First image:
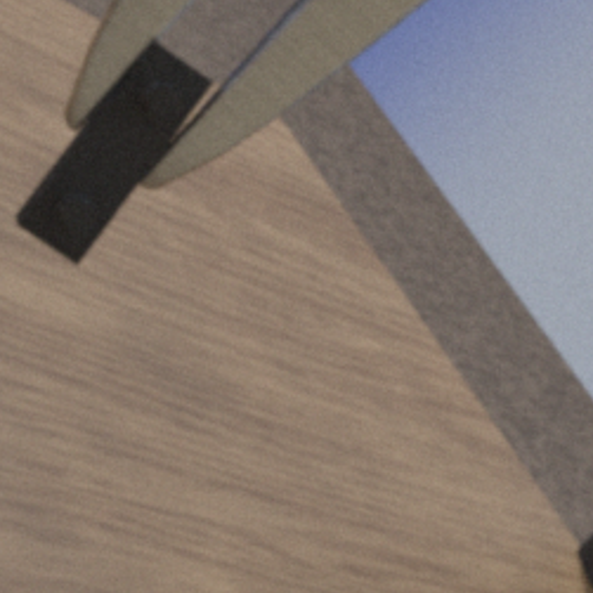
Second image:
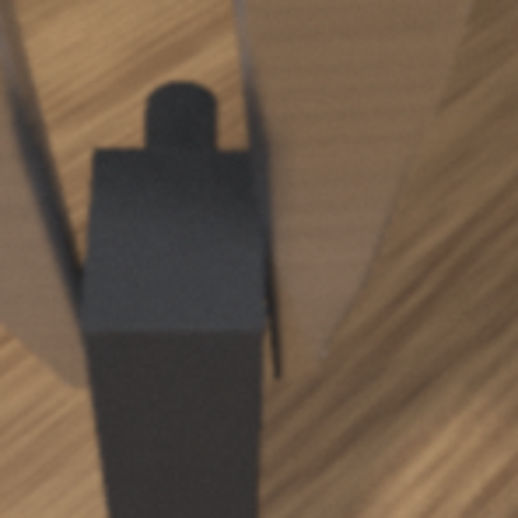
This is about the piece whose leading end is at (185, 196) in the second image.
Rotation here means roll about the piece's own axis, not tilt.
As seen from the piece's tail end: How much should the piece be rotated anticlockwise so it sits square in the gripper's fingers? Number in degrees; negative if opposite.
5.0
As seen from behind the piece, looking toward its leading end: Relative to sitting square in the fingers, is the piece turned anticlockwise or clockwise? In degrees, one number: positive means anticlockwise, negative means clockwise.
-5.0
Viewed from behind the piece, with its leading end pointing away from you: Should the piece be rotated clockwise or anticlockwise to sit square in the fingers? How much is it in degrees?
anticlockwise, 5.0°
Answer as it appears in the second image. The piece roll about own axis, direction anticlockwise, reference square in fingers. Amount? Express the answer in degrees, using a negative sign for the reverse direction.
-5.0
